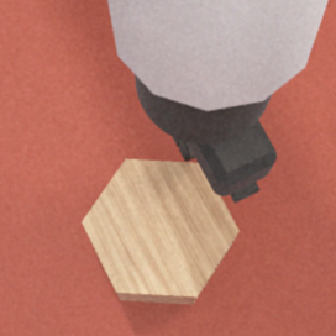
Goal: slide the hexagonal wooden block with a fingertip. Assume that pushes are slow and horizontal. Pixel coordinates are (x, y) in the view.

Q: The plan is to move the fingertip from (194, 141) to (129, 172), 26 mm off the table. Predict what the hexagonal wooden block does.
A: It slides, and turns counterclockwise by about 20° (seen from above).
